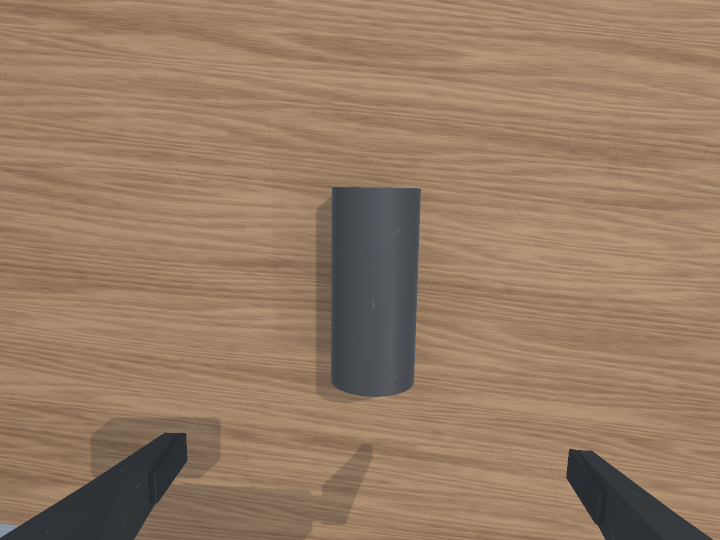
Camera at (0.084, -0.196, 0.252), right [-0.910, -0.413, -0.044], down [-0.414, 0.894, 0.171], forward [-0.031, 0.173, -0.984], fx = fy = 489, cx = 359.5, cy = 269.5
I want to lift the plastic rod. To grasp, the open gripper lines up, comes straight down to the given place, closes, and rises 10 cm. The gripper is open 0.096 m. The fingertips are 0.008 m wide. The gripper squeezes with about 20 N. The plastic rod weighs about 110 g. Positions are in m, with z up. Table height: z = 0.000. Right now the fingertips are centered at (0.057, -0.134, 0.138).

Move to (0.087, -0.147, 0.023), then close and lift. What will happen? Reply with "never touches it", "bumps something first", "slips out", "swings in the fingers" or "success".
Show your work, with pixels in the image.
Open fingertips: (232, 272) and (433, 278)
Their height above the table: 0.023 m
Way in: clear.
The fingers overlap it by 0.018 m from their tips.
Width at the pads: 0.040 m
Once gripped, the pads press on it about 10° from head-on.
Weight: about 110 g
Center of mass: (374, 286), 0.005 m horizontally from the middle of where it's gripped
The pads can hold that.
Answer: success

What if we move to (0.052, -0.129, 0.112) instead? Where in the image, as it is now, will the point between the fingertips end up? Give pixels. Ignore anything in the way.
(383, 429)

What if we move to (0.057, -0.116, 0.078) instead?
(356, 408)
